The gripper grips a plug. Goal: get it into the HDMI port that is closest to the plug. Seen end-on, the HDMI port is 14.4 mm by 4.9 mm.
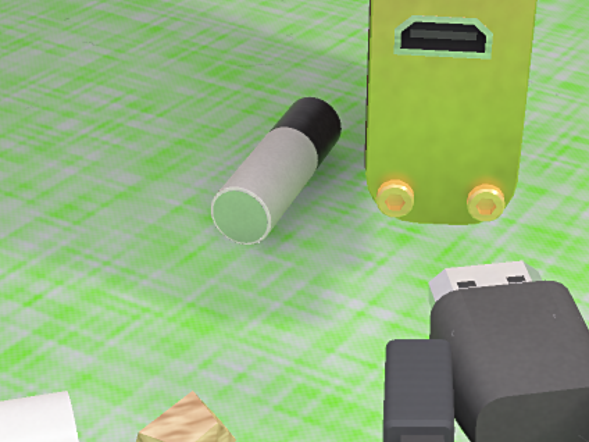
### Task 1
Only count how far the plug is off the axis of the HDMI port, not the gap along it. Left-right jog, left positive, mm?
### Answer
3.9 mm
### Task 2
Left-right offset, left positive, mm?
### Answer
-3.9 mm
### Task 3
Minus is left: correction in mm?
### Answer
-3.9 mm
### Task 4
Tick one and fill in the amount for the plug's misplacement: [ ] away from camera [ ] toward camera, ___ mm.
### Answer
Away from camera, 0.8 mm
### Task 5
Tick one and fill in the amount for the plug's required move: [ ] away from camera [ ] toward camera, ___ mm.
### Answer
Toward camera, 0.8 mm
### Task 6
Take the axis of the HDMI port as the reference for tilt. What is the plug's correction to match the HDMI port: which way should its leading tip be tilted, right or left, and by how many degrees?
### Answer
Right, 11 degrees
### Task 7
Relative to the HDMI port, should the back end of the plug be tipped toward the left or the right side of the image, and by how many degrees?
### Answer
Toward the left side, 11 degrees
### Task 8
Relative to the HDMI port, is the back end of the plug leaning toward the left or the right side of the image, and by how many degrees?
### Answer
Toward the right side, 11 degrees
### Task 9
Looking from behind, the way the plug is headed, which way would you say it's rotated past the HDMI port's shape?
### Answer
Counterclockwise.
